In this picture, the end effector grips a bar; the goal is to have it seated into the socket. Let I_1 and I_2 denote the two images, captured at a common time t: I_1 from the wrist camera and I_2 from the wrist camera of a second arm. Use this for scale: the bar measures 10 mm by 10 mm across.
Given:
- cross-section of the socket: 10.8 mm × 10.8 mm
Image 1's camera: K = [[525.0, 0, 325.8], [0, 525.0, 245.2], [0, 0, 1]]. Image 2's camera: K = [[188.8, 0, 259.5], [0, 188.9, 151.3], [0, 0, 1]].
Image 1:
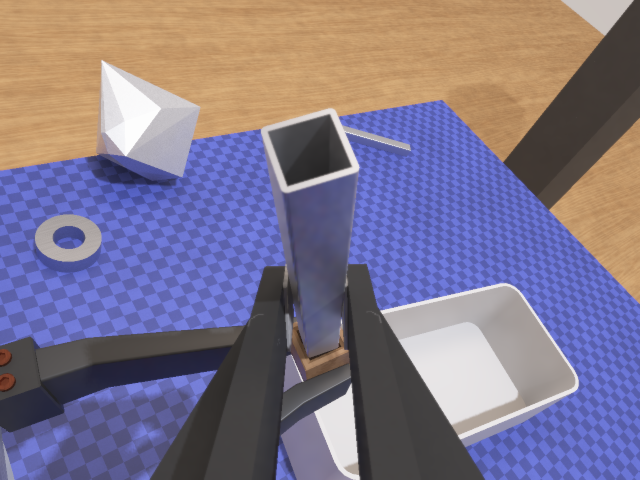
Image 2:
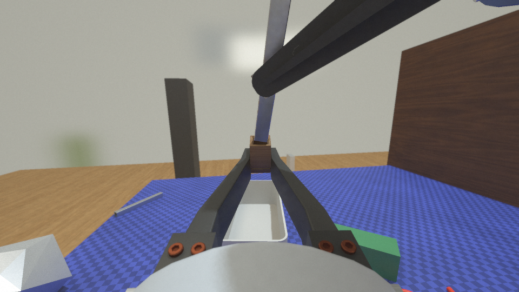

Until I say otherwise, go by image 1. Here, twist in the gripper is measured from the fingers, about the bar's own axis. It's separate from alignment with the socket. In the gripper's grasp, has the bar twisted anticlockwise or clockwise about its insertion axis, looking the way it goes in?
Anticlockwise

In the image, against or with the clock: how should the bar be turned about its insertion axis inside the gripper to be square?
with the clock

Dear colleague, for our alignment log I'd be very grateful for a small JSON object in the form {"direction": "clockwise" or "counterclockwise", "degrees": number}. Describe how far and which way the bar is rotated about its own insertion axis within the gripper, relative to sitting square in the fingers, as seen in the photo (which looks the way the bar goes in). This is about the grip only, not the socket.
{"direction": "counterclockwise", "degrees": 18}

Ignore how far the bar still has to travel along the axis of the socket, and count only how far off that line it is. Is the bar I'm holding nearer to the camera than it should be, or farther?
It's nearer than it should be.

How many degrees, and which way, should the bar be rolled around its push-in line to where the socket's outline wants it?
6° counterclockwise.

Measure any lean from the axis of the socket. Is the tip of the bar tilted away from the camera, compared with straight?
Yes
